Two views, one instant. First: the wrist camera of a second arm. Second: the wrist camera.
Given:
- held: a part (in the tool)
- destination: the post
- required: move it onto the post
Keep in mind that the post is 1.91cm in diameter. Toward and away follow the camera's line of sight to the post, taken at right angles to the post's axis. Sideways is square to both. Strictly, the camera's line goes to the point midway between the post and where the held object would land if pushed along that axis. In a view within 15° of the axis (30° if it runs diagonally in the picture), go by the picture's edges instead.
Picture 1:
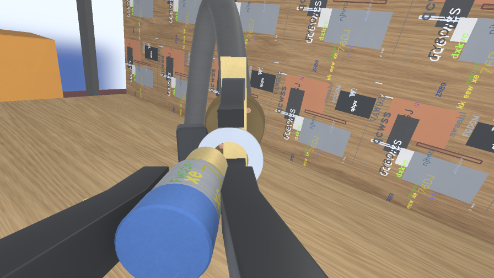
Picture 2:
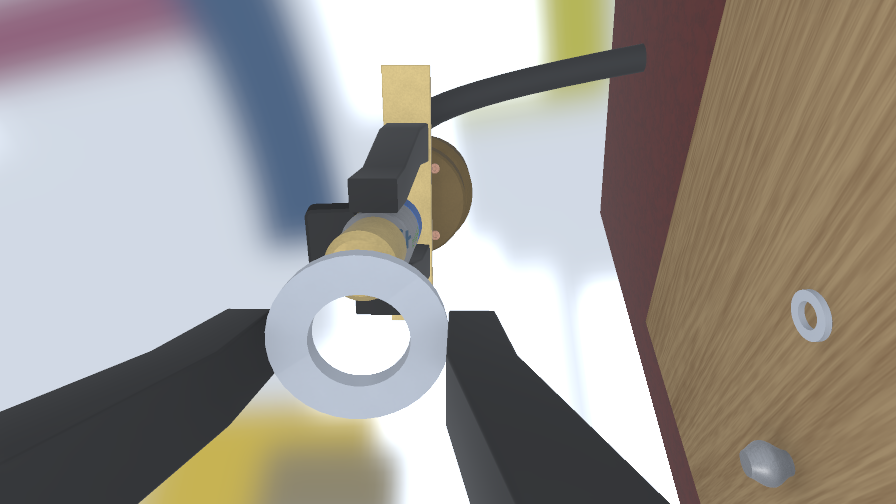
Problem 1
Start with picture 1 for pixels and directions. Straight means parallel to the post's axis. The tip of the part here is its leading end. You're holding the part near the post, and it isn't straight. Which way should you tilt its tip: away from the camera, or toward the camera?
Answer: away
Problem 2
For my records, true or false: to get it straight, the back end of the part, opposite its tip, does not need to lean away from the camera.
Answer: True
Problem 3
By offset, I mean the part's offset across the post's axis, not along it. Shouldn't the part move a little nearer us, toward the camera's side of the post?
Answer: Yes
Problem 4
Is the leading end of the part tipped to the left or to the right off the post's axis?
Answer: Left
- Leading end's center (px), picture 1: [229, 160]
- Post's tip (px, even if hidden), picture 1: [207, 165]
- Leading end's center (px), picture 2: [361, 332]
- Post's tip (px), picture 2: [359, 269]
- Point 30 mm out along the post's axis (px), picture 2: [322, 318]
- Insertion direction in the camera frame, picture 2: [0.01, -0.28, 0.96]
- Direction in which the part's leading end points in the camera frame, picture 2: [-0.10, -0.29, 0.95]
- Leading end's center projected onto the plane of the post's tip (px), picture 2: [378, 299]
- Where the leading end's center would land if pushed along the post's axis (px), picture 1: [225, 174]
